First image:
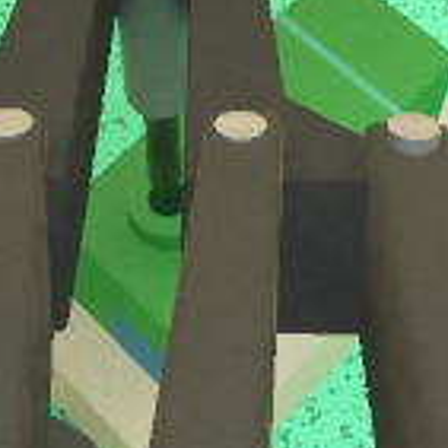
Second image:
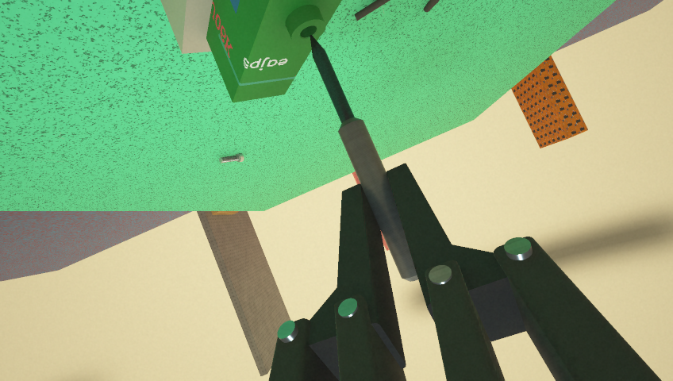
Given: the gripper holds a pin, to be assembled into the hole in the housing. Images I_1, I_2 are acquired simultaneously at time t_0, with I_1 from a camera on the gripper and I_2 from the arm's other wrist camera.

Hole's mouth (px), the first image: (168, 197)
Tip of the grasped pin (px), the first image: (165, 195)
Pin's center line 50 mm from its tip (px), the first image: (157, 47)
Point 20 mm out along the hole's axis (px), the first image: (165, 144)
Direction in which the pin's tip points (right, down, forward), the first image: [-0.02, 0.58, 0.82]
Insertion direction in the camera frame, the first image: [-0.02, 0.58, 0.81]
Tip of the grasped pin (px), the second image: (310, 35)
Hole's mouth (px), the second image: (308, 32)
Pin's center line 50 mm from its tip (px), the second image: (363, 155)
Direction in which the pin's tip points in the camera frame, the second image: [-0.39, -0.92, 0.09]
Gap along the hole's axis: 1.7 mm
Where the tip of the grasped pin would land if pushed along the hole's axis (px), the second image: (309, 31)
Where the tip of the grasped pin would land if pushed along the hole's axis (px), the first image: (166, 200)
